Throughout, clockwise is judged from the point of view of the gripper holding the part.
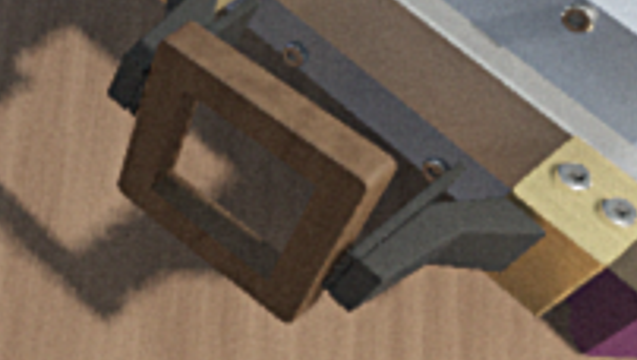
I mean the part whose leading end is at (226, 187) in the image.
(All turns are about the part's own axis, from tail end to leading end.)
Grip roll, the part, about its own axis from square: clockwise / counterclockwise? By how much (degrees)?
8° clockwise
